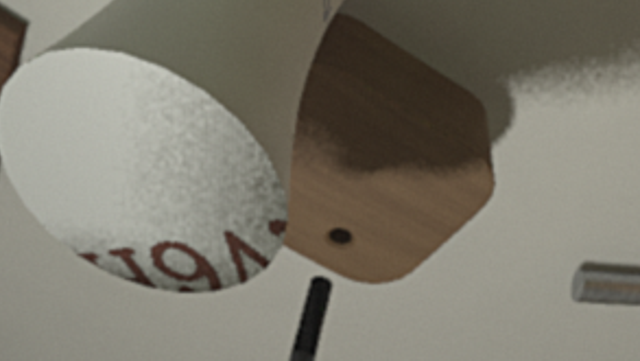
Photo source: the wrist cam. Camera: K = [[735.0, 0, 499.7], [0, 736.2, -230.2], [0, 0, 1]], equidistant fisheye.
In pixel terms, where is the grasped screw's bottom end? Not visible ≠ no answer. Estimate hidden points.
x=321, y=282

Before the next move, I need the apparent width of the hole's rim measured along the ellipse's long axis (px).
25 px

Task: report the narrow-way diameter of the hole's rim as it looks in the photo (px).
16 px

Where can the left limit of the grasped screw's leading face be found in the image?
x=310, y=279

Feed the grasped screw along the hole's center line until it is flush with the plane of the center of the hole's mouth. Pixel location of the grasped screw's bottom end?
x=339, y=182

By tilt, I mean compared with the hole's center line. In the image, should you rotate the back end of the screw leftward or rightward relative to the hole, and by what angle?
Rightward, 3.7°

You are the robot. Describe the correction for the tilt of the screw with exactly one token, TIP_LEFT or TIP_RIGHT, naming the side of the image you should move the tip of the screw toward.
TIP_LEFT

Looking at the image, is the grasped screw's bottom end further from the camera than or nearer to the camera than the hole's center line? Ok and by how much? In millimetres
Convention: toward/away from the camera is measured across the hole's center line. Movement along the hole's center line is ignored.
Nearer, 16.3 mm
